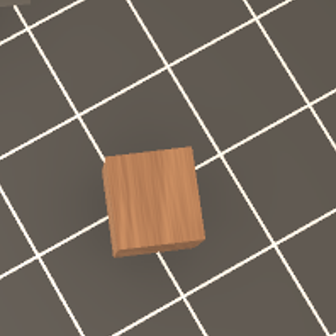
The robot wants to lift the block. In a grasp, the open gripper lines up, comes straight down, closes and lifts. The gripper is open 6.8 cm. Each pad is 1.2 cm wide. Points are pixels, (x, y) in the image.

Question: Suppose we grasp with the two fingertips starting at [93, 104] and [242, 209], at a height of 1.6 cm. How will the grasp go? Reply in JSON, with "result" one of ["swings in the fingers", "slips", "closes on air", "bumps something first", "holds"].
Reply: {"result": "slips"}
